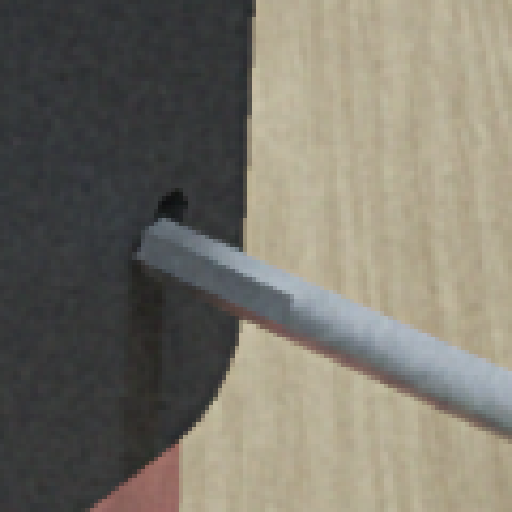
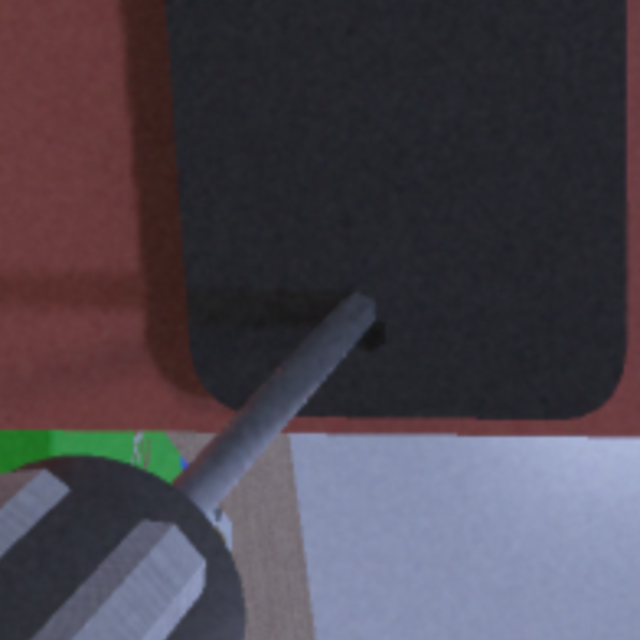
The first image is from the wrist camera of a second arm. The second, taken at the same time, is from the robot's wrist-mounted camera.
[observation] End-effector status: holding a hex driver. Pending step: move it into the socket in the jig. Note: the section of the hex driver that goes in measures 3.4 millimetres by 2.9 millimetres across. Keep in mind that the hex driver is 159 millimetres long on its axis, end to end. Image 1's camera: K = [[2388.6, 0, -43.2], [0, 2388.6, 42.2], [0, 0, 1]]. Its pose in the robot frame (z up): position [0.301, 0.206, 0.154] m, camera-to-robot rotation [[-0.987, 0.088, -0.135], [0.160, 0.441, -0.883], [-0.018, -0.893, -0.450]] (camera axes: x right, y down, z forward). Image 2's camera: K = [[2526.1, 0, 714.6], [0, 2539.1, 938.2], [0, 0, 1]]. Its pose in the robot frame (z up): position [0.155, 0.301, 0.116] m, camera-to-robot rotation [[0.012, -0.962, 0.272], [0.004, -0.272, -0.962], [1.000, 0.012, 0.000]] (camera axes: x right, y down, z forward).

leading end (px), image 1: (149, 244)
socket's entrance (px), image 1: (169, 217)
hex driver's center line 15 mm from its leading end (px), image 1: (381, 348)
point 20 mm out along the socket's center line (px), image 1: (476, 343)
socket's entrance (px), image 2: (367, 333)
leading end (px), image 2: (359, 309)
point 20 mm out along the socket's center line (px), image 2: (337, 375)
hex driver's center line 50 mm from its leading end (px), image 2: (227, 457)
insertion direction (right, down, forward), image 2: [0.00, -0.40, 0.92]
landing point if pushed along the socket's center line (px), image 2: (359, 309)
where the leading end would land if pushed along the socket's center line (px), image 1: (146, 242)
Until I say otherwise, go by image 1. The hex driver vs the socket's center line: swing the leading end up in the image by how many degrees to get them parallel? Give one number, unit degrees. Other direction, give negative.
-1
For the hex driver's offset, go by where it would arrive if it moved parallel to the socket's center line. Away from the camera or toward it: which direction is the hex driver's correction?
Away from the camera.
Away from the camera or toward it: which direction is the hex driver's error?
Toward the camera.
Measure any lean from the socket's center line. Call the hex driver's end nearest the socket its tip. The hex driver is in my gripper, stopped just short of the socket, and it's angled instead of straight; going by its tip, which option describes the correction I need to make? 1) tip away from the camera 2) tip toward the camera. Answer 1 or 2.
1
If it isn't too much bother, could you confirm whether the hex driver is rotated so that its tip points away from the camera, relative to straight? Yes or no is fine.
No
